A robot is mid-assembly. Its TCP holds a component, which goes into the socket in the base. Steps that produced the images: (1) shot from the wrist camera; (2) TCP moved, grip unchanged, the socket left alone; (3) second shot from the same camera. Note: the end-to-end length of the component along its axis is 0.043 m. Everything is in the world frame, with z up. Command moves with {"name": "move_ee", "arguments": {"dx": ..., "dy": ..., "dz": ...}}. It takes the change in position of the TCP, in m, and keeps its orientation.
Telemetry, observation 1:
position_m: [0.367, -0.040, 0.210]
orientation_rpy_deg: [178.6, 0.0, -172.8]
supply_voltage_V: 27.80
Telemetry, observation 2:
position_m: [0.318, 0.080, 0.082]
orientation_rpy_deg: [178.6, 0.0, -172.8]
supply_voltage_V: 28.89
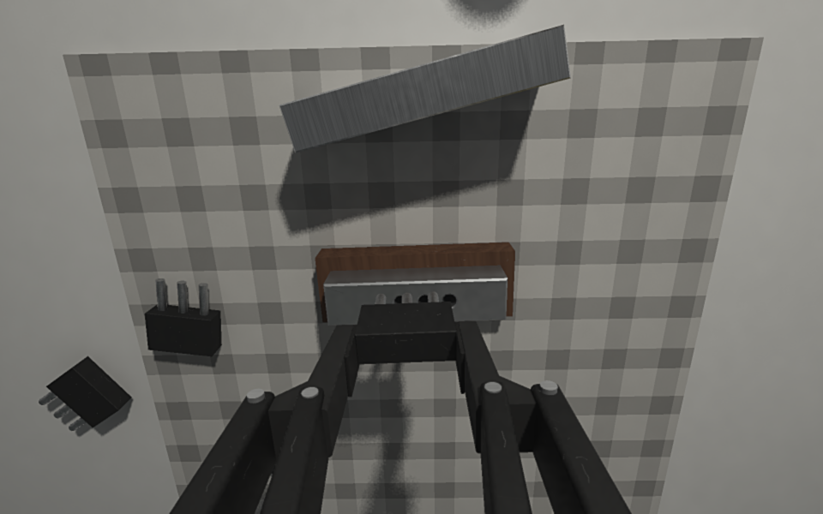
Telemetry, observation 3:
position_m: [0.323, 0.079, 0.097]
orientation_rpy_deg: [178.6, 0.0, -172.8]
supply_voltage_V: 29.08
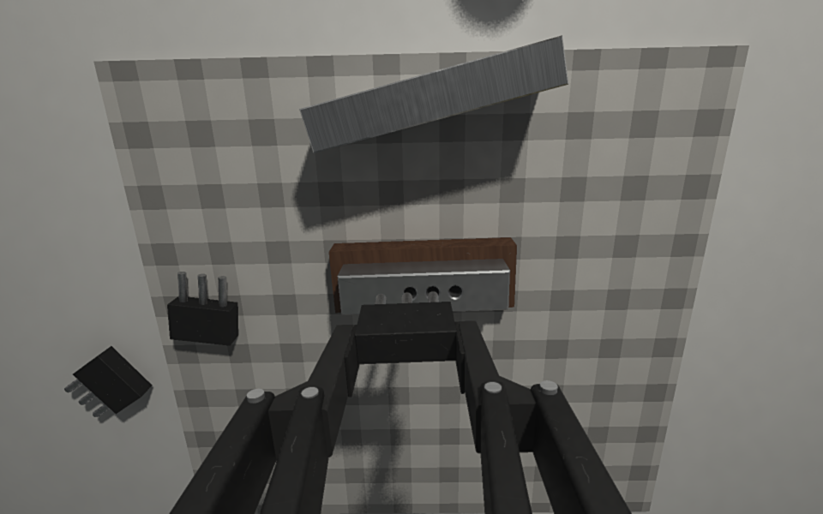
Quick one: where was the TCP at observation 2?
[0.318, 0.080, 0.082]
